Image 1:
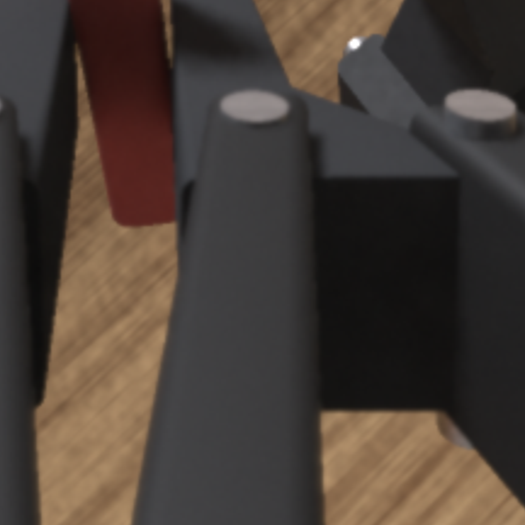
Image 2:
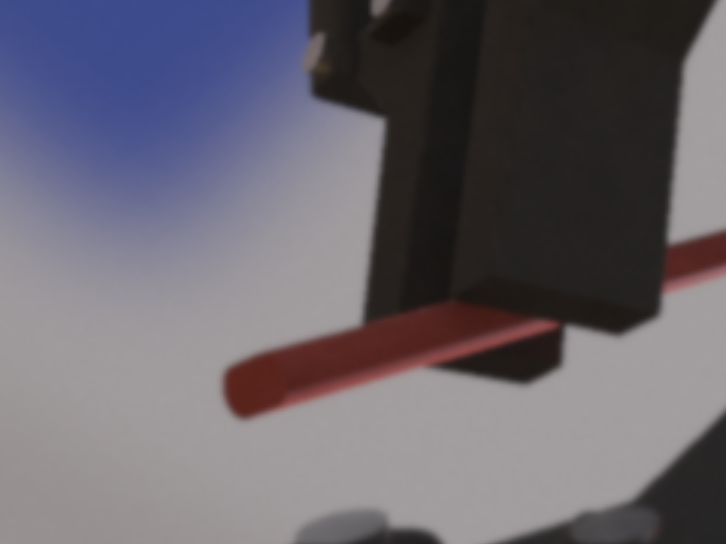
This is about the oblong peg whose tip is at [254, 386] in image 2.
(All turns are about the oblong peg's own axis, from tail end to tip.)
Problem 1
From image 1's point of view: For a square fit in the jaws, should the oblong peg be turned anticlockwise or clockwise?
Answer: Clockwise
